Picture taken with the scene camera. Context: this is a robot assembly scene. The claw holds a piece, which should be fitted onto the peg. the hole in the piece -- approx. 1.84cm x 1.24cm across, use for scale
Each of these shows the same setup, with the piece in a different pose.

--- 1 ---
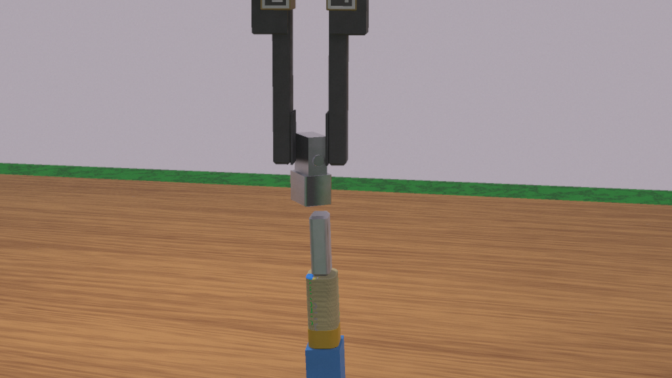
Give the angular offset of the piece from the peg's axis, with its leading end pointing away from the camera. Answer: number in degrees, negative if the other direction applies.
0
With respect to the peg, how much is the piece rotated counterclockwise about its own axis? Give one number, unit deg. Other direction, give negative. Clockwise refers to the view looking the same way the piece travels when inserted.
30
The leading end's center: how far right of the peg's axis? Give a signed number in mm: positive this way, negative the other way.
-4.8
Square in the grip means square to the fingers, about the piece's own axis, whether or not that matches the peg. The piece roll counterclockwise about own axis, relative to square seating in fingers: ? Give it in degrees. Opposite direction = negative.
30
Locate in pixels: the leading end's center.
(310, 202)

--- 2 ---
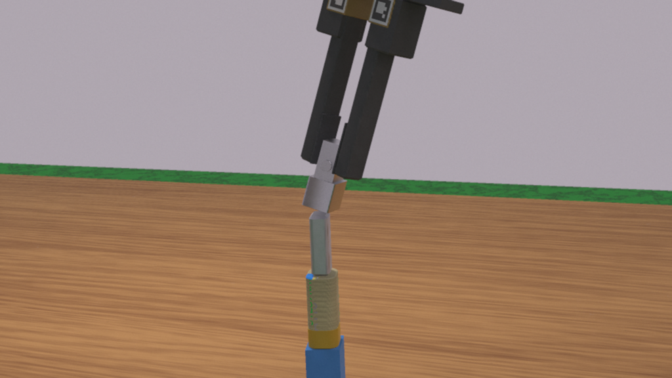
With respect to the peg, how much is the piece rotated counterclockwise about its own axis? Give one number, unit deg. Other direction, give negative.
-13
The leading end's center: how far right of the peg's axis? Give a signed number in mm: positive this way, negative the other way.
1.0
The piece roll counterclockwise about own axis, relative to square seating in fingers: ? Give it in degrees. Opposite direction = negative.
31
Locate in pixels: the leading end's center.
(320, 207)

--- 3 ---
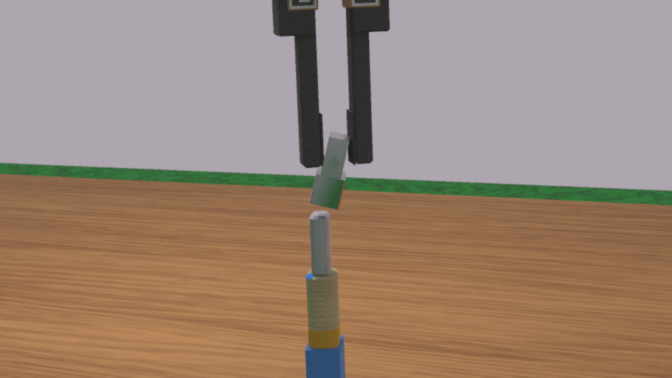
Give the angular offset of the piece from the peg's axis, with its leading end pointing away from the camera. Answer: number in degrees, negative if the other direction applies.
2
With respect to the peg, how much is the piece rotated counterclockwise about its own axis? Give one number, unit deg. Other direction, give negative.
4
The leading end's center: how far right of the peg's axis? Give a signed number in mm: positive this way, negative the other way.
3.4
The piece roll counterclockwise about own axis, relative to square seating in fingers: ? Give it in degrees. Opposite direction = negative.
-15
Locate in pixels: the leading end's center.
(324, 202)

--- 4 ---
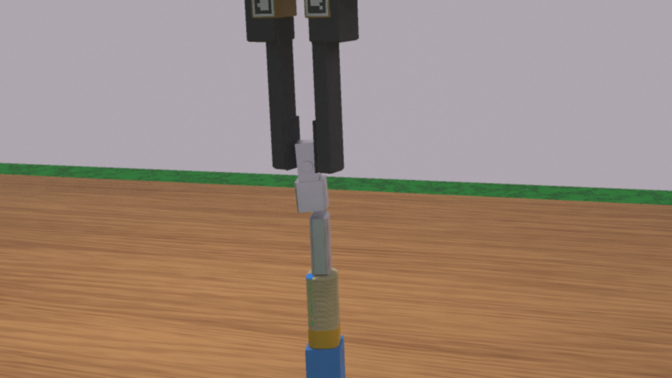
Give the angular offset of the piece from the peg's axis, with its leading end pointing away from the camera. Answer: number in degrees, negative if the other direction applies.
-3
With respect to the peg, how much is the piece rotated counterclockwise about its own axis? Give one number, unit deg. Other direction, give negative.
2
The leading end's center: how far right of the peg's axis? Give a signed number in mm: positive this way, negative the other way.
-3.3
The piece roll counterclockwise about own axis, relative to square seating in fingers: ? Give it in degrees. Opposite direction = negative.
31
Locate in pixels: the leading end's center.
(313, 208)

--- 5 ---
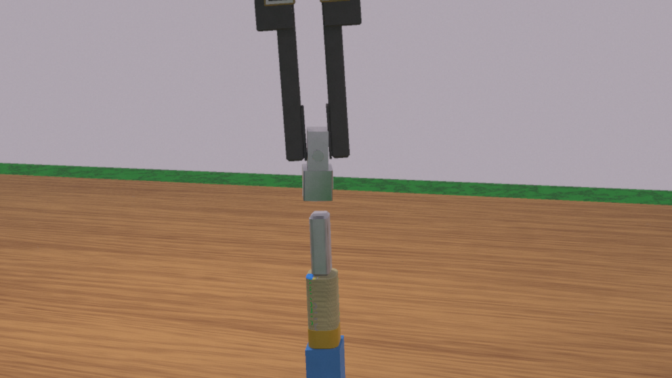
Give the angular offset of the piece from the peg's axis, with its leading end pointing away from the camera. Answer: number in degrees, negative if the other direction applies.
0
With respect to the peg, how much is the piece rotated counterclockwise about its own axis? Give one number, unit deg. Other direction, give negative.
9
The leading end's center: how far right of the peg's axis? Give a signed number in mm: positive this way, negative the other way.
-0.8
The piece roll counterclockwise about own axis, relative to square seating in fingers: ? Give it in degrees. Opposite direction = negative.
2
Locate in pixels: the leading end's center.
(317, 197)

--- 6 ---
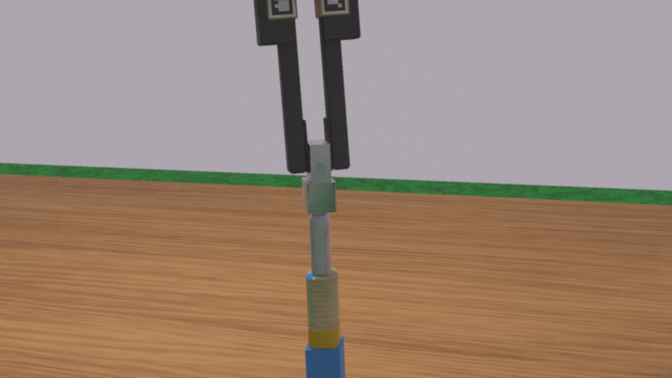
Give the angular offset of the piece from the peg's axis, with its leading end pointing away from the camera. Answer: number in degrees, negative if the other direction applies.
0
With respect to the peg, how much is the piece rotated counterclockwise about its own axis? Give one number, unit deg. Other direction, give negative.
16
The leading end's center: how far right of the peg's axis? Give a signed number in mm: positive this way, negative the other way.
0.3
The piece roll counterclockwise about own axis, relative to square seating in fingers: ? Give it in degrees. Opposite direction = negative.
0
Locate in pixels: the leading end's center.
(319, 209)

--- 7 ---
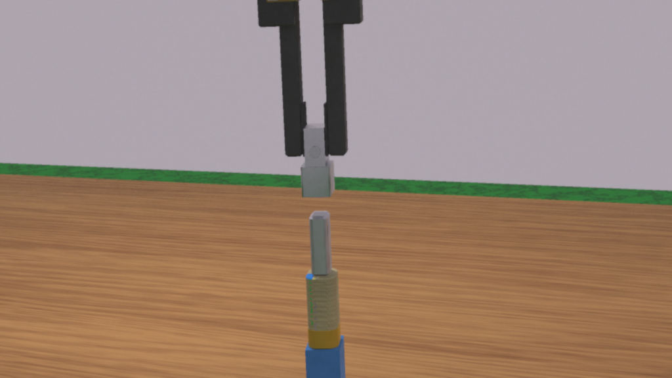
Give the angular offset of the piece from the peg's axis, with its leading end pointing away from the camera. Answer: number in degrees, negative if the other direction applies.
0
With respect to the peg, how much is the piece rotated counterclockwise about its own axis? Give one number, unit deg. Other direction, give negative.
0
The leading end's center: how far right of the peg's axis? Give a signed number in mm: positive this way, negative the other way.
0.0
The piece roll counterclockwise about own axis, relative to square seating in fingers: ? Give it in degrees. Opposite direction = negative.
0
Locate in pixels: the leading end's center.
(318, 193)

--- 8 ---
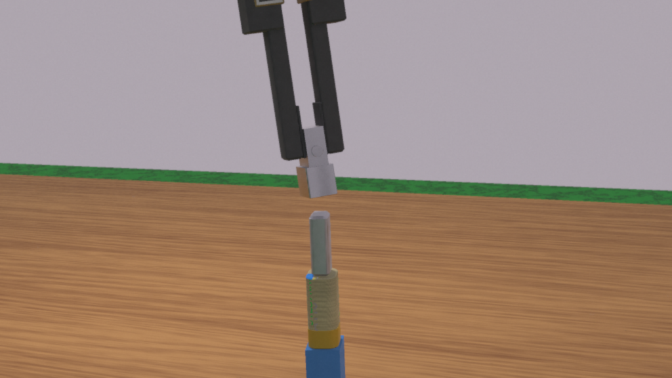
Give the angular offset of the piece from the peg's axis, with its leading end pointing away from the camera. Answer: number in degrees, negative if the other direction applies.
-5
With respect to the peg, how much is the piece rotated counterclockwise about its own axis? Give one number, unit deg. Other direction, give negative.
23
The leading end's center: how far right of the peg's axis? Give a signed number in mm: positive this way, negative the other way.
0.0
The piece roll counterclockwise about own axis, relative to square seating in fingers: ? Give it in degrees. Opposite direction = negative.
0
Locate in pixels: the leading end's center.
(318, 194)
